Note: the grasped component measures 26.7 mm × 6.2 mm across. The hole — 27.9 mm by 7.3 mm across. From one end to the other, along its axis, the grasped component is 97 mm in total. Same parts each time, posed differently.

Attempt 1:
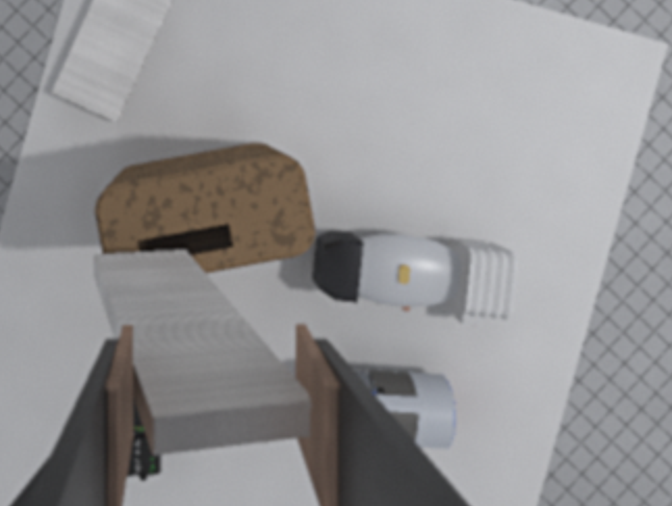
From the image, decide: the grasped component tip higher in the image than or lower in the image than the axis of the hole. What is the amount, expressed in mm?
4.1 mm lower

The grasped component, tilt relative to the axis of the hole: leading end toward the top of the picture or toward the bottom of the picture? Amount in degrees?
3.2° up

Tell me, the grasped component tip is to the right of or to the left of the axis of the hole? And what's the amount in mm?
13.1 mm left

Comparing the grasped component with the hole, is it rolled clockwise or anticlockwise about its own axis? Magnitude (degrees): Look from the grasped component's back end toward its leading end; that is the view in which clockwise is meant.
10.5° clockwise
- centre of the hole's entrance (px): (185,244)

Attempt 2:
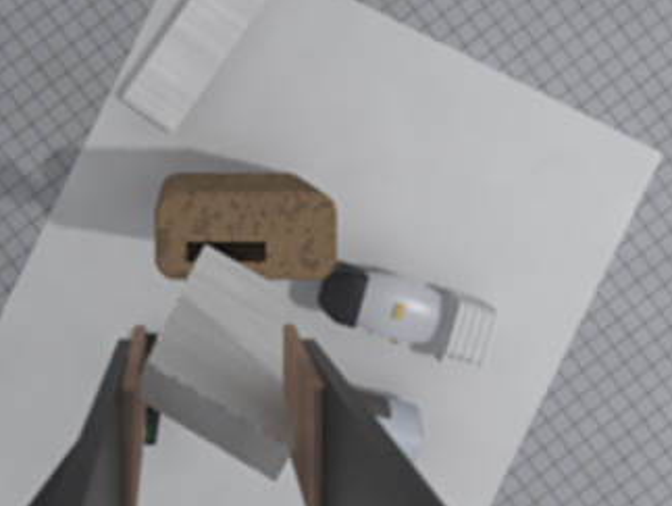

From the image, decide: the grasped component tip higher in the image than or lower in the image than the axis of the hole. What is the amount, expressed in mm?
1.6 mm higher

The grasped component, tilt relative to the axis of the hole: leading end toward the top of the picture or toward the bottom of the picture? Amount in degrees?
0.1° down

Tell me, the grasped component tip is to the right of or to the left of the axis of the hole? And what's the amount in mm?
1.7 mm right

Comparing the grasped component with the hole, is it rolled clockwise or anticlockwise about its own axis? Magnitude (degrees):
28.9° clockwise
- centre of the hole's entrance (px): (226,252)

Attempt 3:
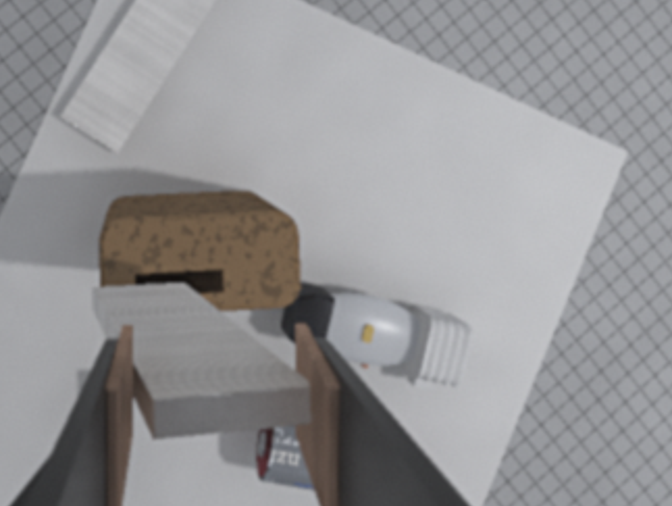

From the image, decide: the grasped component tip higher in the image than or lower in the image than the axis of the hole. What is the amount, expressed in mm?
0.8 mm higher

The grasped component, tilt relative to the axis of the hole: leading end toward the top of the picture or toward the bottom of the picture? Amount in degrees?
2.8° down

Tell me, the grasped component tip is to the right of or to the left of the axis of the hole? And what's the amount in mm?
12.9 mm left

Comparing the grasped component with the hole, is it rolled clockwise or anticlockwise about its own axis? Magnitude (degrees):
2.3° clockwise
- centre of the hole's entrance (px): (179,283)

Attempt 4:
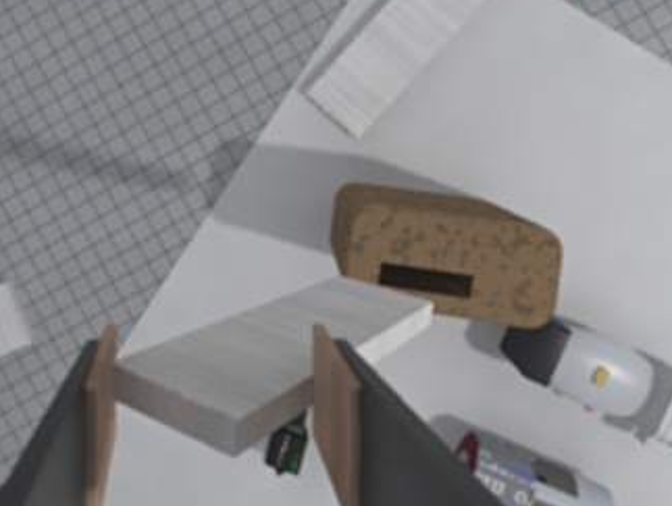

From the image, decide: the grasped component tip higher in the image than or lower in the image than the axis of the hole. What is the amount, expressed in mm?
0.7 mm higher

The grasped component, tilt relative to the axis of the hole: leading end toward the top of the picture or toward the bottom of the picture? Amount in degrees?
1.8° down

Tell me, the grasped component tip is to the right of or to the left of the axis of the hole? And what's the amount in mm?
16.1 mm left

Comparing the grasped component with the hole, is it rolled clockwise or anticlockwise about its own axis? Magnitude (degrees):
0.9° clockwise
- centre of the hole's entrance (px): (425,280)
